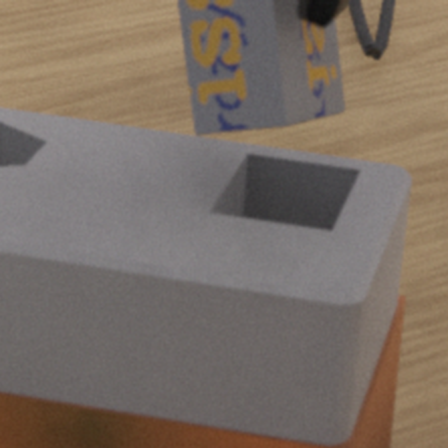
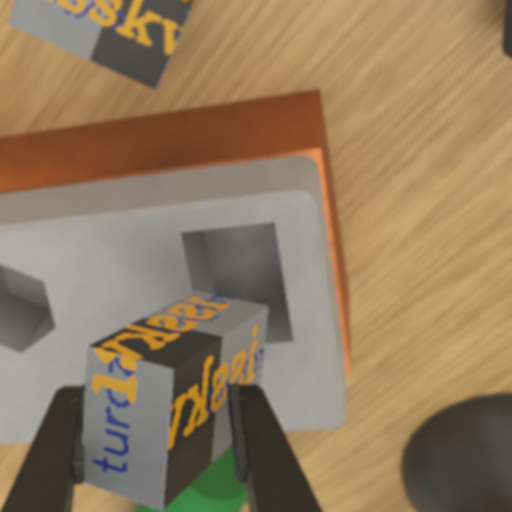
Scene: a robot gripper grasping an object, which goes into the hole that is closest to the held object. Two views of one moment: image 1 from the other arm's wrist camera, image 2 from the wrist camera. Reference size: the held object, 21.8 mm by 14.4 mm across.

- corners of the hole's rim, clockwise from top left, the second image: (180, 232), (274, 221), (294, 341), (204, 348)
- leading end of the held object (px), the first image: (272, 123)
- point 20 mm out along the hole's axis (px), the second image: (224, 338)
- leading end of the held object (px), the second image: (226, 354)
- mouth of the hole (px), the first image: (288, 190)
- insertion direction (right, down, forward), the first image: [-0.08, 0.84, 0.54]
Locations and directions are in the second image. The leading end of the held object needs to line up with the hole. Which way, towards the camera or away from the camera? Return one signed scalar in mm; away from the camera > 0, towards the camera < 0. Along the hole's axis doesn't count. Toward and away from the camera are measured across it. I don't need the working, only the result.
-7
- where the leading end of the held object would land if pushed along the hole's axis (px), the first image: (266, 206)
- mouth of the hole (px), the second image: (237, 287)
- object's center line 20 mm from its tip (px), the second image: (178, 388)
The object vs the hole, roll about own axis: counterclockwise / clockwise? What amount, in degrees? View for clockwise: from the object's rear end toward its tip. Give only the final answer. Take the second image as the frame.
12 degrees clockwise
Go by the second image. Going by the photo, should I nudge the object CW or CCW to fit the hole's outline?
Nudge it 12° CCW.
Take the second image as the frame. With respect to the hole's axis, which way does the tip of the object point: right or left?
right
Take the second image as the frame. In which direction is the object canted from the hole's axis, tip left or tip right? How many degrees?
18 degrees right
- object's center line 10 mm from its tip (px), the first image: (263, 53)
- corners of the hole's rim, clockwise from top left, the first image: (247, 153), (361, 169), (332, 231), (209, 212)
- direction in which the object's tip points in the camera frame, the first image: [0.12, 0.95, 0.28]
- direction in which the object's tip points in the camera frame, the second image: [0.47, -0.14, 0.87]
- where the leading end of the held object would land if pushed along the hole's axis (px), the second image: (234, 321)
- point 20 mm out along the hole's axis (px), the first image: (298, 62)
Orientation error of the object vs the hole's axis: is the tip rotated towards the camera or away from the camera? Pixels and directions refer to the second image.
away
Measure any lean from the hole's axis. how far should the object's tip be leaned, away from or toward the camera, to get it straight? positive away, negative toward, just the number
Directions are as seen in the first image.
+17°
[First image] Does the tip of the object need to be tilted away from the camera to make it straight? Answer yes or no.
yes
